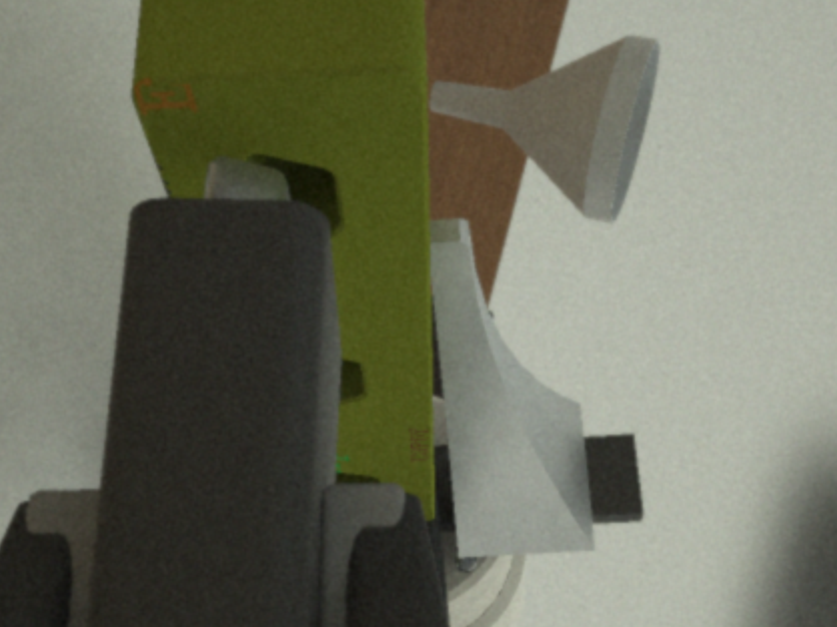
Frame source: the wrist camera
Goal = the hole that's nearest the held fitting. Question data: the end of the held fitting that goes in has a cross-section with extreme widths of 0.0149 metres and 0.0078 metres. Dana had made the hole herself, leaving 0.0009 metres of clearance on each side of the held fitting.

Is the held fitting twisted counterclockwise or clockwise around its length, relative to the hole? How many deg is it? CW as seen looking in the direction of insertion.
Clockwise, 3°

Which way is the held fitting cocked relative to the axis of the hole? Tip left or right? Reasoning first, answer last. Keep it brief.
Tip at [255, 195]
30 mm back along its center line: [235, 457]
If it were straight, that would be at [245, 451]
The difference has a component of 10.5 px left
At about 10.53 px/mm, that's 10.5 / 10.53 = 1.0 mm
Its tail end leans asin(1.0 / 30) = 2° that way, so its tip points right
=> Right

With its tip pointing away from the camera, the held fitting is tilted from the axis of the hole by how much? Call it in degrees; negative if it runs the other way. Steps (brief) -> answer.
Tip at [255, 195]
30 mm back along its center line: [235, 457]
If it were straight, that would be at [245, 451]
The difference has a component of 7.5 px away from the camera
At about 4.37 px/mm, that's 7.5 / 4.37 = 1.7 mm
Its tail end leans asin(1.7 / 30) = 3° that way, so its tip points toward the camera
=> -3

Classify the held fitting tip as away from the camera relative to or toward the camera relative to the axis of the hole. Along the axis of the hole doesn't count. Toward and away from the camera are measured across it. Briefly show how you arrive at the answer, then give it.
Tip at [255, 195], hole at [296, 205]
Gap along the axis ≈ 4.9 mm
Pushed straight in, it lands at [256, 158]
Its miss has a component of 44.4 px toward the camera
Scale that way ≈ 5.88 px/mm
Offset = 44.4 / 5.88 = 7.6 mm
=> Toward

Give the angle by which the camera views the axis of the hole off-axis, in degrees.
52°

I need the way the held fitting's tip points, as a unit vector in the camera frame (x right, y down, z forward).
[0.02, -0.94, 0.34]

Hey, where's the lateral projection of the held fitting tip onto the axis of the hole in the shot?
[295, 240]
